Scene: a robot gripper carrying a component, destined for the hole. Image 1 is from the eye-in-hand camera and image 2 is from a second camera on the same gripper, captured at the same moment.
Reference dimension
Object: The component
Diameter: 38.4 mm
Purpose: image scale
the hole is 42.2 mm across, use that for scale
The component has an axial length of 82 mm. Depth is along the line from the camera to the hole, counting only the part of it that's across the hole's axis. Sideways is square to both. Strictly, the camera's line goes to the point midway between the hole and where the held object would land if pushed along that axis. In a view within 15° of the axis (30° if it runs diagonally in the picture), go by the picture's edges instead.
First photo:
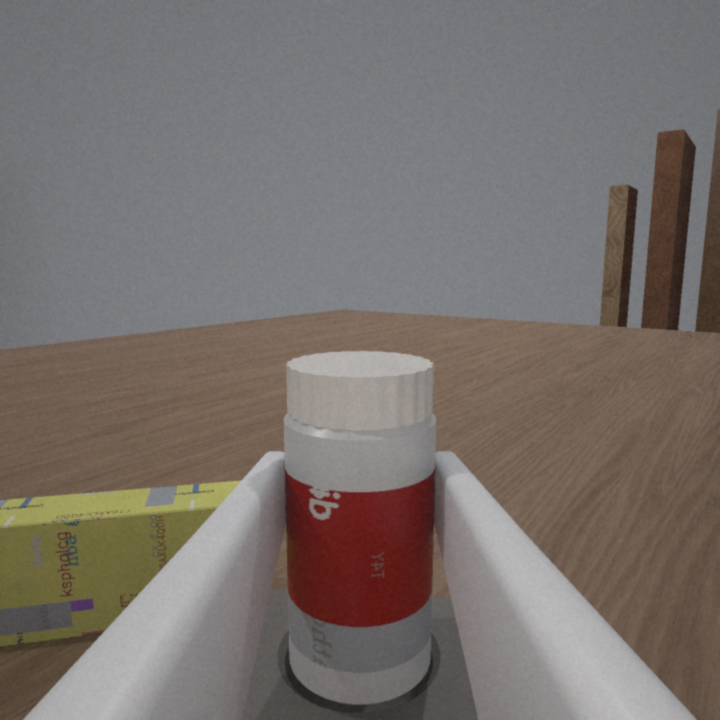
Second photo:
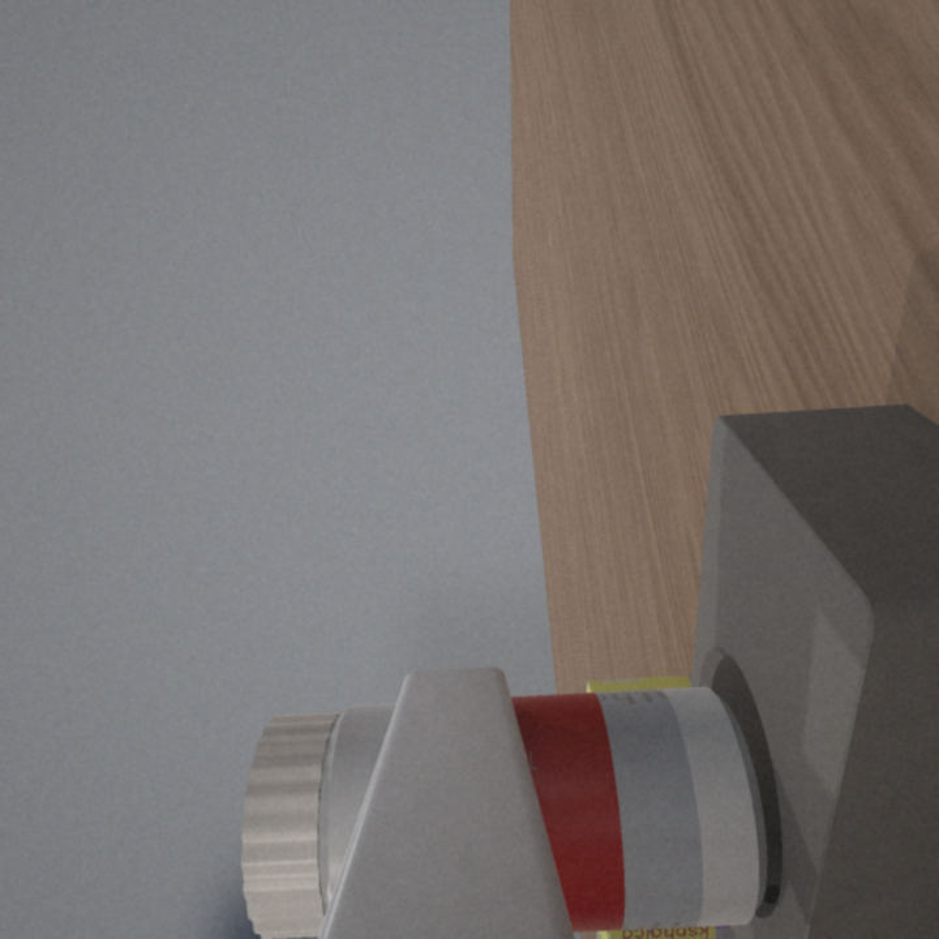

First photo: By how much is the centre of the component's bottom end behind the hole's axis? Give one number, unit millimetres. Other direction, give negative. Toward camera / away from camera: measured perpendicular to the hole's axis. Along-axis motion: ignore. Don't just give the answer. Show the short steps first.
The first photo: leading end at (359, 656), hole at (358, 649)
The second photo: leading end at (730, 798), hole at (733, 773)
Let g be the gap along the axis, d the offset away from the first photo's camera, and s the offset to the right in the first photo
s ≈ 0.3 mm
In the first photo it looks -1.7 mm out along the axis: 0.8 g + 0.6 d = -1.7
In the second photo it looks 4.0 mm across the axis (down is positive): -0.7 d - 0.72 s = 4.0
Solving: g = 2.4 mm, d = -6.0 mm
So: -6.0
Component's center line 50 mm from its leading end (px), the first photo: (359, 484)
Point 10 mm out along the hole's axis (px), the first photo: (358, 618)
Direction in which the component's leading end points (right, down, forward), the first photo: [0.00, 0.98, 0.17]
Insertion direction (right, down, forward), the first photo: [0.00, 0.98, 0.17]
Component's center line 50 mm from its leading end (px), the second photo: (451, 811)
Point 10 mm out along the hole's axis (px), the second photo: (679, 776)
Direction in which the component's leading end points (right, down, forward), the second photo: [1.00, -0.06, -0.03]
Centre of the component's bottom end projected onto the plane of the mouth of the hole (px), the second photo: (744, 797)
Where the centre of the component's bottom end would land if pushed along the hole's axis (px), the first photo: (359, 664)
